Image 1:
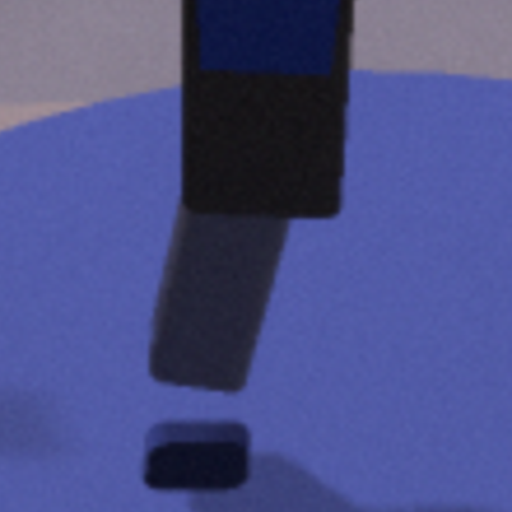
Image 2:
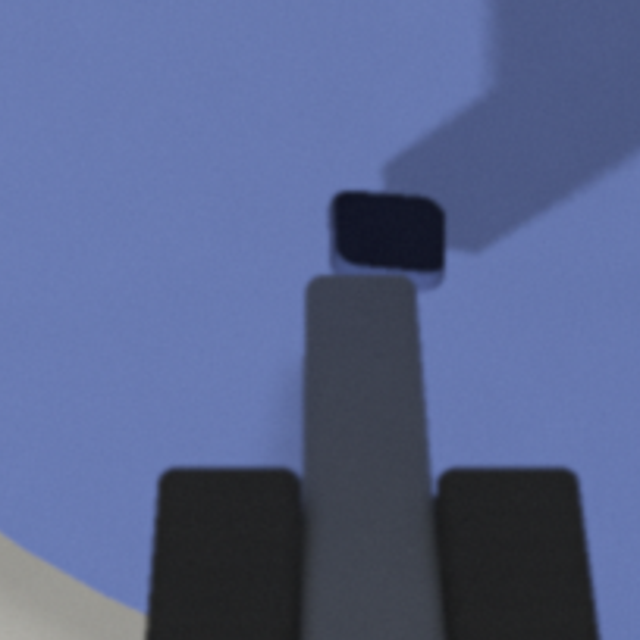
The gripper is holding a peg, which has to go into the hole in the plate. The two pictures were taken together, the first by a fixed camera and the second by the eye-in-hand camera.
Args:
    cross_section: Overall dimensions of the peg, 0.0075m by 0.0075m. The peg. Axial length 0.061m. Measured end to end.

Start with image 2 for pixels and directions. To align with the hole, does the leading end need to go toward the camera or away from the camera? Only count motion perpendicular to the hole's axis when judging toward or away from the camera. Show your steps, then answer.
Image 2: leading end at [360, 325], hole at [386, 241]
Image 1: leading end at [199, 350], hole at [196, 455]
Let g be the gap along the axis, d the offset away from image 2's camera, and s the offset to the right in image 2
s ≈ -0.2 mm
In image 2 it looks 5.9 mm out along the axis: 0.61 g + 0.8 d = 5.9
In image 1 it looks 0.7 mm across the axis (right is positive): -0.95 d - 0.3 s = 0.7
Solving: g = 10.6 mm, d = -0.7 mm
So: away
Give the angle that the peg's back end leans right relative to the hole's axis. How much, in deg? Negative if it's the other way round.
8
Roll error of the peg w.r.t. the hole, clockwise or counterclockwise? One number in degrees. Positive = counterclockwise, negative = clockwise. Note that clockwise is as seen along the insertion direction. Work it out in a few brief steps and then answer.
Across its leading end, its midline runs from [304, 325] to [416, 325]
Matched to the hole, that would run from [304, 325] to [416, 325]
So it's rolled about 0°
So: 0
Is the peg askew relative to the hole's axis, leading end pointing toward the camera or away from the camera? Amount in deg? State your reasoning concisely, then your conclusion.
Leading end at [360, 325]
30 mm back along its center line: [368, 556]
If it were straight, that would be at [270, 638]
The difference has a component of 90.5 px toward the camera
At about 12.06 px/mm, that's 90.5 / 12.06 = 7.5 mm
Its back end leans asin(7.5 / 30) = 14° that way, so its leading end points away from the camera
So: away, 14°
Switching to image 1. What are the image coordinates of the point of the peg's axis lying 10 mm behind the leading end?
[220, 264]
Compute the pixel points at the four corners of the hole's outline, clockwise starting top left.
[145, 421], [251, 420], [248, 489], [140, 491]
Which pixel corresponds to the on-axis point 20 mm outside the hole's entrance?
[183, 251]
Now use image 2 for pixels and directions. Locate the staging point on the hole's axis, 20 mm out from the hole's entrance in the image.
[335, 422]
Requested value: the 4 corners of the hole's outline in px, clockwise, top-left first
[327, 187], [446, 198], [444, 294], [329, 283]
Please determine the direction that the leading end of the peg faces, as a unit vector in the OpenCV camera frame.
[0.00, -0.52, 0.85]
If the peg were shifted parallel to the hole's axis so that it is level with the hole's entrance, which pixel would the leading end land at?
[386, 233]
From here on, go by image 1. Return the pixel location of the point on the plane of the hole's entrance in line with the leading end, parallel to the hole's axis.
[205, 455]
